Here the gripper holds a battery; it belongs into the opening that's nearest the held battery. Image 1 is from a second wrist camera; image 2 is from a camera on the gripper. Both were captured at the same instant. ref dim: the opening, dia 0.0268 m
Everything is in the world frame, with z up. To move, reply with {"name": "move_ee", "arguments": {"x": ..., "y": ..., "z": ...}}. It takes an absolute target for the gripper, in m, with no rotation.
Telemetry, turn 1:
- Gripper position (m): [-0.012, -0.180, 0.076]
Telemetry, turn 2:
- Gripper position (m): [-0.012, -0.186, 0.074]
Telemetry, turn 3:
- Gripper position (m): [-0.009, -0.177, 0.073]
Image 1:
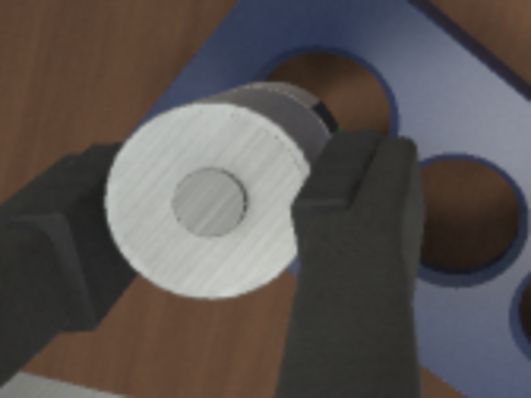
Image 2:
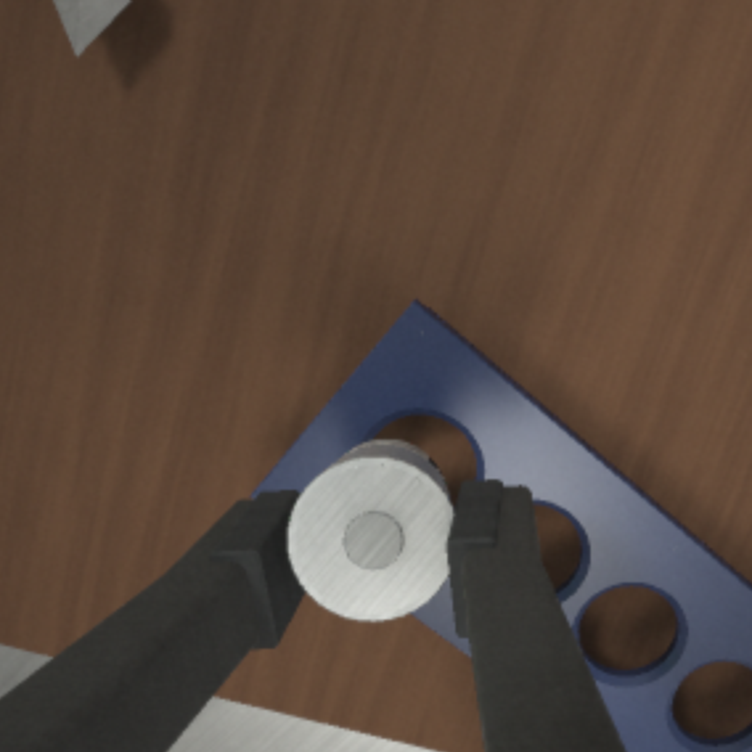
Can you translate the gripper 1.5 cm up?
{"name": "move_ee", "arguments": {"x": -0.009, "y": -0.177, "z": 0.088}}

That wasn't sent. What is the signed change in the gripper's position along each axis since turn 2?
[0.003, 0.009, -0.001]
